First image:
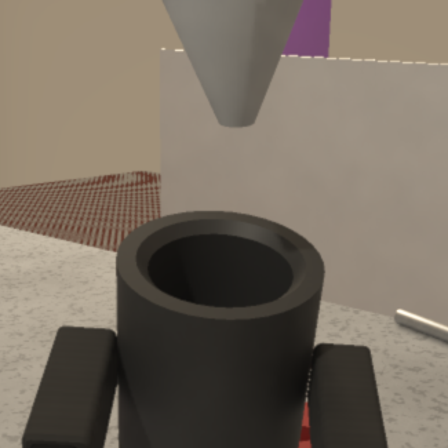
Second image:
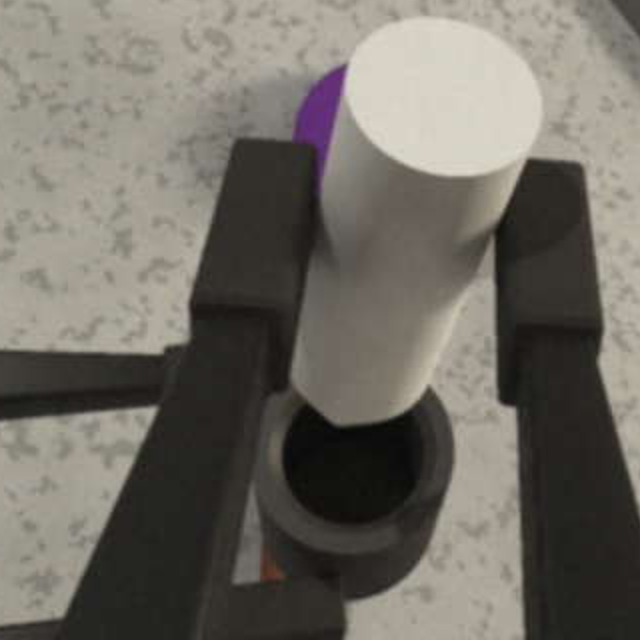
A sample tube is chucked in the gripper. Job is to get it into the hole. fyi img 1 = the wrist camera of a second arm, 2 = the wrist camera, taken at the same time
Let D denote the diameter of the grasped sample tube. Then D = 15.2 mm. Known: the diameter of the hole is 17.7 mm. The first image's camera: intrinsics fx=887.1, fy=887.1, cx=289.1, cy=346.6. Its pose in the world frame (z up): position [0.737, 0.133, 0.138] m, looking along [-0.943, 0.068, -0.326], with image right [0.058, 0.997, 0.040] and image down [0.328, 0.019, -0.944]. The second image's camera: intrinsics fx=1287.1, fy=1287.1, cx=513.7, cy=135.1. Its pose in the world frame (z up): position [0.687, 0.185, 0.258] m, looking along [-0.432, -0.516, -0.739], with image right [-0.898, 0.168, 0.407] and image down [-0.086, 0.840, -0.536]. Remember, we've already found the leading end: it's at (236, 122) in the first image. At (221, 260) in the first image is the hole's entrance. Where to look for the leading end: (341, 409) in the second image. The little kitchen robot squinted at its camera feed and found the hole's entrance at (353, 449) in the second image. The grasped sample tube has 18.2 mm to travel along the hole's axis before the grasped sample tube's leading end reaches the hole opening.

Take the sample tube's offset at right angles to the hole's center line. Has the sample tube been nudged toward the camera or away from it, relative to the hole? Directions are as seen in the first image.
Toward it
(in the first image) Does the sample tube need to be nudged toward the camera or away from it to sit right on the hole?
Away from it
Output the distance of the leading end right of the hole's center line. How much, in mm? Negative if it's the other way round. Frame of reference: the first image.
0.6
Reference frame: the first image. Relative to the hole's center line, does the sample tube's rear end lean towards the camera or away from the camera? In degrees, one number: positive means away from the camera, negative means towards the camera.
8
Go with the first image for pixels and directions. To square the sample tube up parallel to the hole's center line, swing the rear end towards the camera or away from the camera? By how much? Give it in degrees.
towards, 8 degrees
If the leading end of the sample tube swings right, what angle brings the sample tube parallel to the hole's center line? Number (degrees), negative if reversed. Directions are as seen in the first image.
-6
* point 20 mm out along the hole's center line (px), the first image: (232, 99)
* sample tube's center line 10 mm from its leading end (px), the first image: (233, 24)
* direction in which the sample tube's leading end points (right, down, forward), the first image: [0.00, 0.88, 0.48]
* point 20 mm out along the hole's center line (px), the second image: (357, 397)
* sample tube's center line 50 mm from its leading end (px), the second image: (427, 148)
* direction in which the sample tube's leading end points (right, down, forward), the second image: [-0.24, 0.58, 0.77]
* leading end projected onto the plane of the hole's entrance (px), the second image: (339, 455)
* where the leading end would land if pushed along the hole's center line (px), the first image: (226, 268)
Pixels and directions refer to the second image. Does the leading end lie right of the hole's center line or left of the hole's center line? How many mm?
left, 1.7 mm
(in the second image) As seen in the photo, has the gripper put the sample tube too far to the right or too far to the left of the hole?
It has put it too far to the left.
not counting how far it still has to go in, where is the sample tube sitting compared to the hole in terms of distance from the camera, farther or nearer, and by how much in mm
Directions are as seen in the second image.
nearer, 0.8 mm
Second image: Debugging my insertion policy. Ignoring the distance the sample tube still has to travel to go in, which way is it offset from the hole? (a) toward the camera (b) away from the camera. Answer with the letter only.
a
